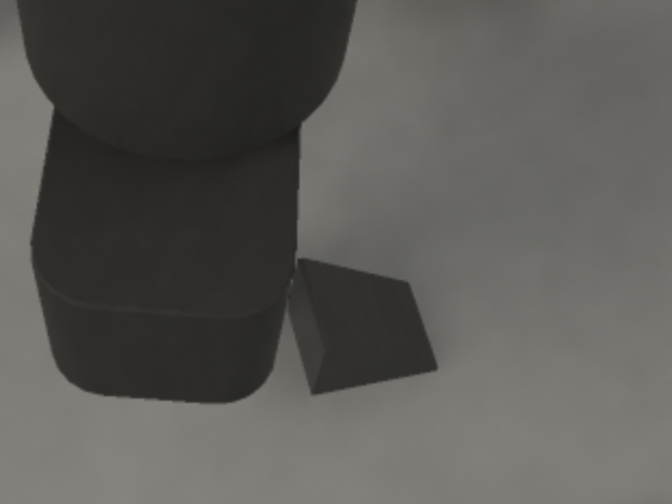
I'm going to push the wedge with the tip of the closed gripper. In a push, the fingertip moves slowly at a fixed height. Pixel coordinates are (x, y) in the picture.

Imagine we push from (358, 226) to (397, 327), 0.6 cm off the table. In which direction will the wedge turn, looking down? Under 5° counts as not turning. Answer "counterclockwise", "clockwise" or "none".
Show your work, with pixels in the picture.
In the picture, it goes mostly down.
The center of mass is at (348, 327). Projected to the push's height, it's at (345, 335).
The push's line passes right of the center of mass.
Pushing down, right of the center of mass, turns it clockwise.
Answer: clockwise
